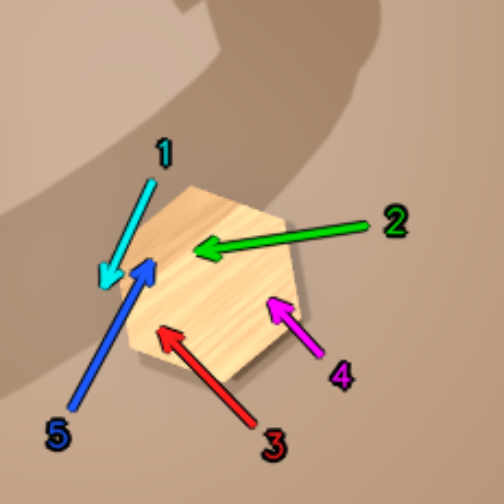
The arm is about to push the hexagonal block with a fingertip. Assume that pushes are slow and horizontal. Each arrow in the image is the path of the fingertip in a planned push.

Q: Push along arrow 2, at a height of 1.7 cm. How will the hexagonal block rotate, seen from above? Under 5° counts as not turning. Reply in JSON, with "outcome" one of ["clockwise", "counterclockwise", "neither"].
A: {"outcome": "counterclockwise"}
